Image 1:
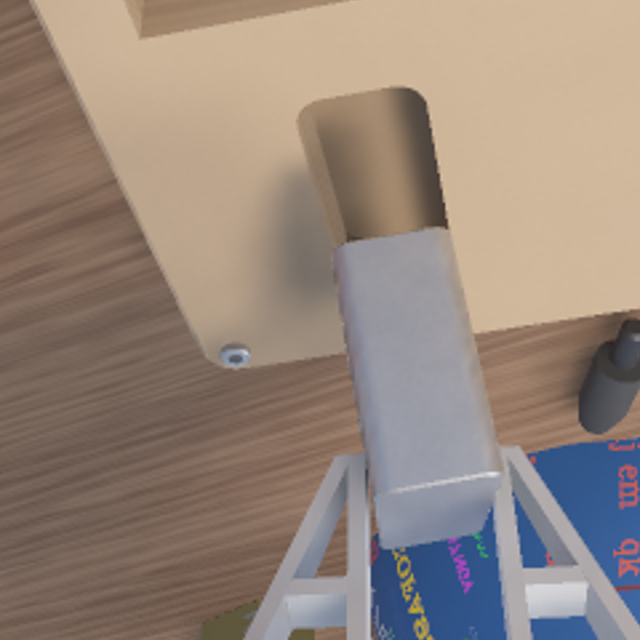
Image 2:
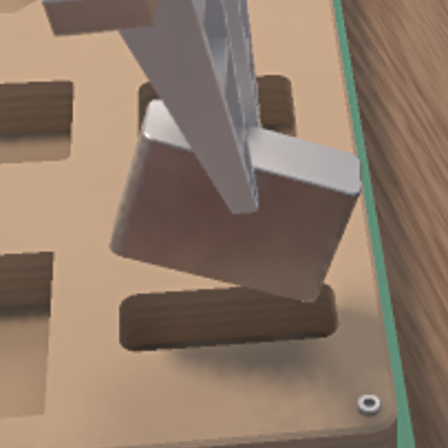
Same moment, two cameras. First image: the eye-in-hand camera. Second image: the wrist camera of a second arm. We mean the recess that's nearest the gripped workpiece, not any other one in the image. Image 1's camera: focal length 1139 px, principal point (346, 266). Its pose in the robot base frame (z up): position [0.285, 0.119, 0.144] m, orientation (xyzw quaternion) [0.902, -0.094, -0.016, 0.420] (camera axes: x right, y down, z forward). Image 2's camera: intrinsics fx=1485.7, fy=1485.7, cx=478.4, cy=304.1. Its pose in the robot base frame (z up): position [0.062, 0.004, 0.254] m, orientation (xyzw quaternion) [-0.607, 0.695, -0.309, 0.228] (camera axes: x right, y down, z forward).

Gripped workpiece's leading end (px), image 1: (392, 297)
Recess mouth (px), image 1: (384, 213)
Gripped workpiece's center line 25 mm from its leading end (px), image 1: (431, 497)
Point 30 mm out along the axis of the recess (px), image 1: (403, 401)
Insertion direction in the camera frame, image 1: [-0.05, -0.76, 0.65]
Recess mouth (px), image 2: (228, 315)
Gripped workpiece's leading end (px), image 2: (216, 259)
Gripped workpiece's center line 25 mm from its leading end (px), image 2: (252, 156)
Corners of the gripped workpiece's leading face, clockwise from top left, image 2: (115, 211), (317, 263), (316, 306), (107, 254)
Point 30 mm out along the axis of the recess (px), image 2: (219, 202)
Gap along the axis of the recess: 16 mm
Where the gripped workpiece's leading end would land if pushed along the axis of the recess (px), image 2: (221, 316)
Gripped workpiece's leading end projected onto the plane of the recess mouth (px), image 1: (383, 205)
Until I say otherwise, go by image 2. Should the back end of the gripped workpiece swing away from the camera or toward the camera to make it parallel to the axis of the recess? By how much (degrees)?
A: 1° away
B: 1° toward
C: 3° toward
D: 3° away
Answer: C
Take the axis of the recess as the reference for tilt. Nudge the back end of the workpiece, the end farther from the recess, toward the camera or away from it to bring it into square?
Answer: Toward the camera
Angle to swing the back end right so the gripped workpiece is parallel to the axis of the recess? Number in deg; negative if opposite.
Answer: -19
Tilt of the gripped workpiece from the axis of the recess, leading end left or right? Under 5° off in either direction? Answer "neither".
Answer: Left
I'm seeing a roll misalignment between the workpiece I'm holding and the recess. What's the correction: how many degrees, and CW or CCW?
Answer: 6° CCW
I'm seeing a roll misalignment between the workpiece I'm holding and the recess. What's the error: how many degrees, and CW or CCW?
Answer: 6° CW
